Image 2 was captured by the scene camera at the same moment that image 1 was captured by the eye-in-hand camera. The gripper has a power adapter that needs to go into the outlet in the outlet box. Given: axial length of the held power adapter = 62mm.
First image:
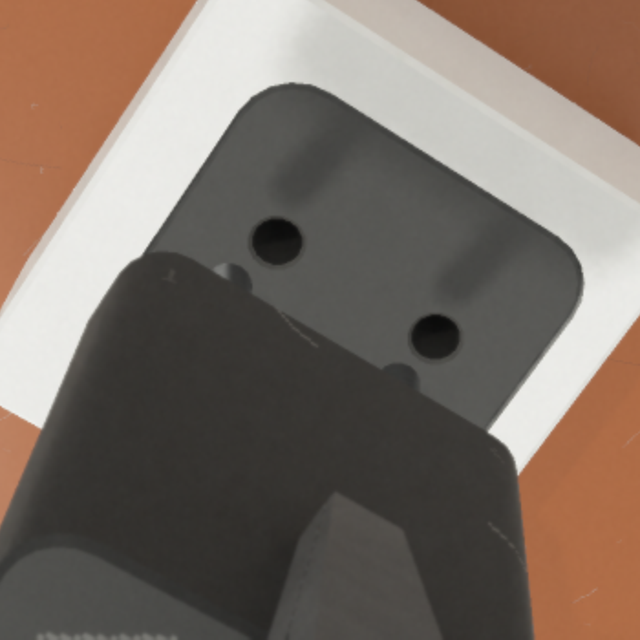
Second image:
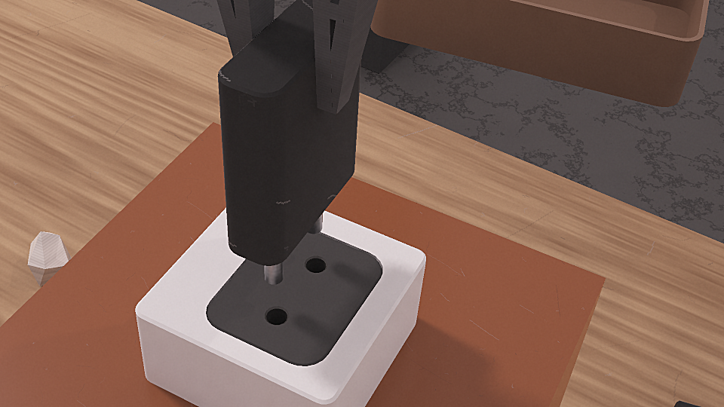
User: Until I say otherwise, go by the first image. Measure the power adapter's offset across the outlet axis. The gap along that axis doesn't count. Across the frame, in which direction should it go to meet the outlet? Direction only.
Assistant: right
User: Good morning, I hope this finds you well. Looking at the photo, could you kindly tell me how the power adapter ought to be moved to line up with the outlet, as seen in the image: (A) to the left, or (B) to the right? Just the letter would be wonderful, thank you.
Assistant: B
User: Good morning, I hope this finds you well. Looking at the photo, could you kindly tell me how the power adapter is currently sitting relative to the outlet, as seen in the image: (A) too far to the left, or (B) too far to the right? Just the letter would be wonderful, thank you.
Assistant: A
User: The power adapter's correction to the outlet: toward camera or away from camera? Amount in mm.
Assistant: Toward camera, 1 mm.
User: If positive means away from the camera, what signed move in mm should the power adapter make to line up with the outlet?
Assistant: -1 mm
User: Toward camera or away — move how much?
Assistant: 1 mm toward the camera.
